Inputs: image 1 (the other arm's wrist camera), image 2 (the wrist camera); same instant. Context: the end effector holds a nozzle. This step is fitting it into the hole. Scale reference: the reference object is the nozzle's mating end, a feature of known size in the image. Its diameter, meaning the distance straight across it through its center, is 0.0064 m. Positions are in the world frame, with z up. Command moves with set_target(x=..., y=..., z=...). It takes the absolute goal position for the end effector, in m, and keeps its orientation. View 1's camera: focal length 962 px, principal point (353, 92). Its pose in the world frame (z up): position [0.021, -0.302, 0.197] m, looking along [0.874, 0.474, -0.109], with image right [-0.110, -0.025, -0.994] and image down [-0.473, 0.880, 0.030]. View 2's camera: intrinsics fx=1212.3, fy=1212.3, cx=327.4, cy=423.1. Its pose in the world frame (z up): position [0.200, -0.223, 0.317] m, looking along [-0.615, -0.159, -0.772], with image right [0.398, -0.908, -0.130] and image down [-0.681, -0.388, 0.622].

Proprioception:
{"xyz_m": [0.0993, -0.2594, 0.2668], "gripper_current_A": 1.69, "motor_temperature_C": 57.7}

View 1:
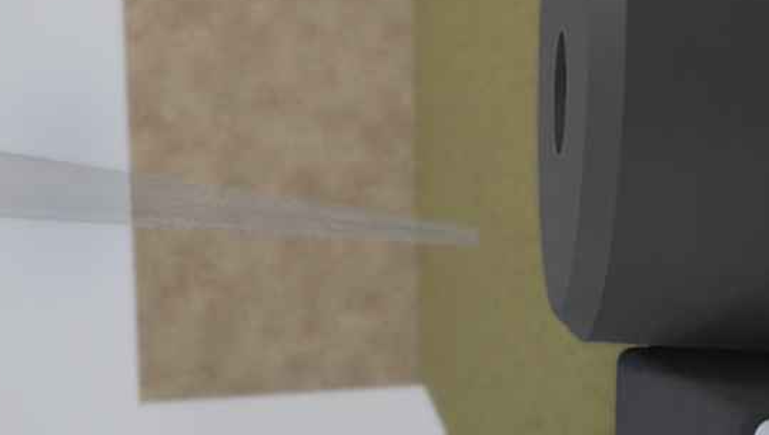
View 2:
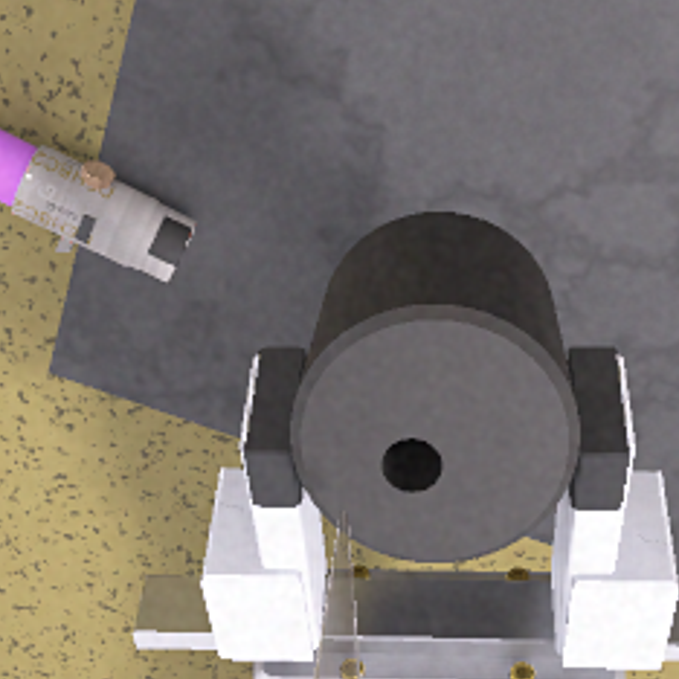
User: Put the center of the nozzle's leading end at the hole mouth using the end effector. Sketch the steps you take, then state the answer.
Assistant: Now at [0.0993, -0.2594, 0.2668]
Move by [0.0081, -0.0071, -0.0076]
x: 0.0993 + 0.0081 = 0.1074
y: -0.2594 - 0.0071 = -0.2665
z: 0.2668 - 0.0076 = 0.2592
=> set_target(x=0.1074, y=-0.2665, z=0.2592)
